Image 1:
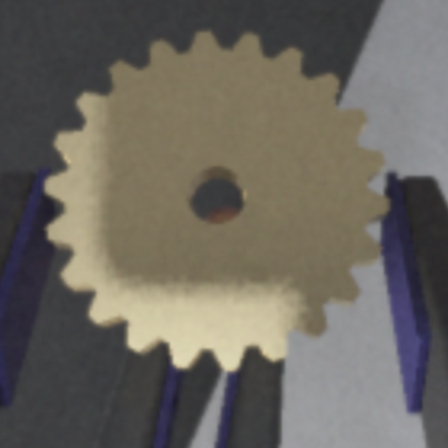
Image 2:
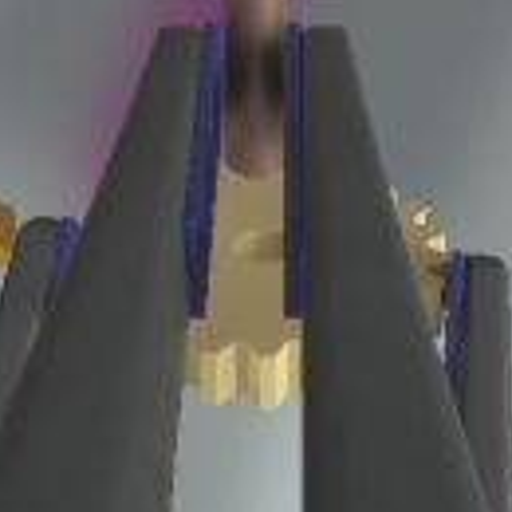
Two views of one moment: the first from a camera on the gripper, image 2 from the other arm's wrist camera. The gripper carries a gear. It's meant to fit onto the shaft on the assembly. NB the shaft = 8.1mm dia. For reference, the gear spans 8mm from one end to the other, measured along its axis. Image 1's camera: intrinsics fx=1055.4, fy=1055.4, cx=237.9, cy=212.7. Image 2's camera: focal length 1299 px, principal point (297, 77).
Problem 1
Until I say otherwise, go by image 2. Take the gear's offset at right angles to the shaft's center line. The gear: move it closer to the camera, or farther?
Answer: Closer
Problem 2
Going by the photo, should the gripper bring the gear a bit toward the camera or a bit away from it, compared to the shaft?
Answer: A bit toward the camera, 1 mm.
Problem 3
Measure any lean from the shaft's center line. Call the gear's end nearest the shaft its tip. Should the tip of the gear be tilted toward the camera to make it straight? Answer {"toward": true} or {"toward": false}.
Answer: {"toward": true}
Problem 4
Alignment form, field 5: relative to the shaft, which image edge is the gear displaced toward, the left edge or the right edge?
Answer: Right edge
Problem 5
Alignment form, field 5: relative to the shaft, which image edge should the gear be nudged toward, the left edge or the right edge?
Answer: Left edge
